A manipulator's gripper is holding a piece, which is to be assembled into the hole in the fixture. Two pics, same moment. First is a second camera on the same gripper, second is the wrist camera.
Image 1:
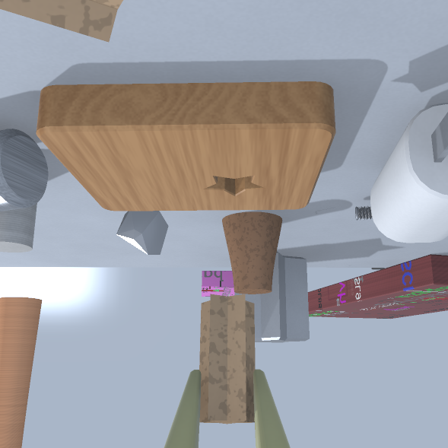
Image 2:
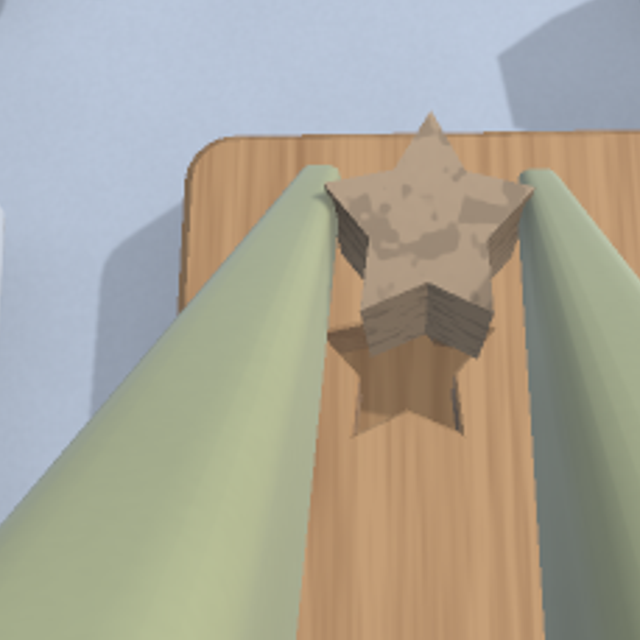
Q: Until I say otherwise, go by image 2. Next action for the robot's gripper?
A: Tilt the piece's back end 9° up in the image, pivoting on its tip. Turn it 2° counterclockwise, as seen from its back end. Move the piece 1.7 mm left and 2.4 mm up in the image. Then push it straight in.

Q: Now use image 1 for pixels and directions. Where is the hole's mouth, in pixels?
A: (234,185)

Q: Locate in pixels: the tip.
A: (227,300)

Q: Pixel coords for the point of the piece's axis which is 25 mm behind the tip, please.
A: (227,408)

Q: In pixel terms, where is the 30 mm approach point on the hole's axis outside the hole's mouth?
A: (234,299)

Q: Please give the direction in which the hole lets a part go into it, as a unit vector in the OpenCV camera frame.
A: [0.00, -0.97, 0.26]

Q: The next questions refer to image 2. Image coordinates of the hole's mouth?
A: (405,359)

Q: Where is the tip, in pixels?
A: (425,284)

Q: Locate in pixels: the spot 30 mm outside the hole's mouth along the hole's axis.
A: (403,257)

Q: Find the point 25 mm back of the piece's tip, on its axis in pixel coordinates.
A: (428,227)

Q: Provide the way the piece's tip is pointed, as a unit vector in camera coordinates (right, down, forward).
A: [-0.02, 0.34, 0.94]

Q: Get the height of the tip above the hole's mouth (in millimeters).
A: 30.7 mm

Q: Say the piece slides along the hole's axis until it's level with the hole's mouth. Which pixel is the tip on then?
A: (424,384)

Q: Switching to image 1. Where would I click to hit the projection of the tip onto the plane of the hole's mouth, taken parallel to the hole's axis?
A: (227,182)
